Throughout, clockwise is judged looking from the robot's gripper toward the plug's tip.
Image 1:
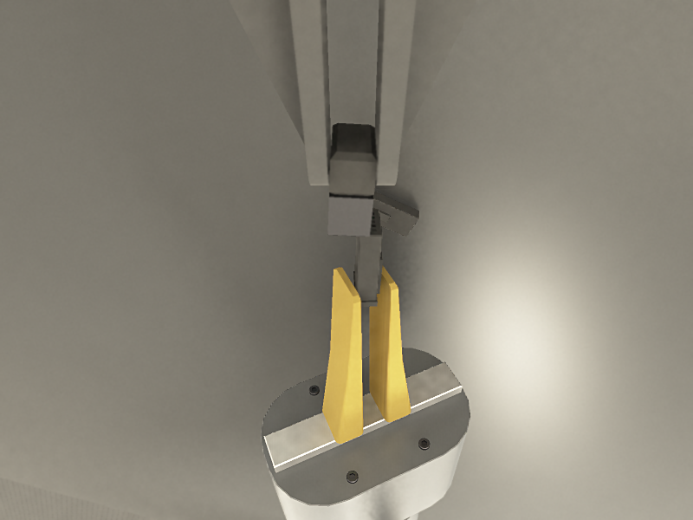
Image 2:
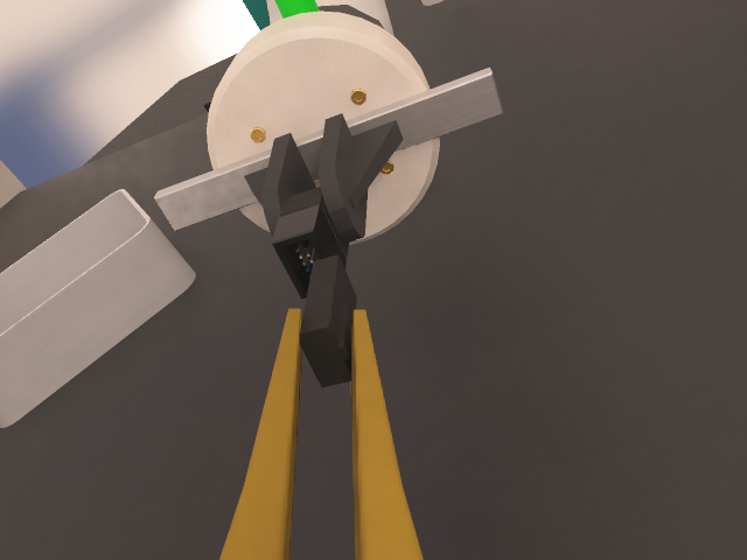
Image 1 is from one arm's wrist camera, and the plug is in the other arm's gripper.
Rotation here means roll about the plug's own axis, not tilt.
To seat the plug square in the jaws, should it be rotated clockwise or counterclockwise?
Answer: clockwise

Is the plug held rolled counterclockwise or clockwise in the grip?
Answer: counterclockwise
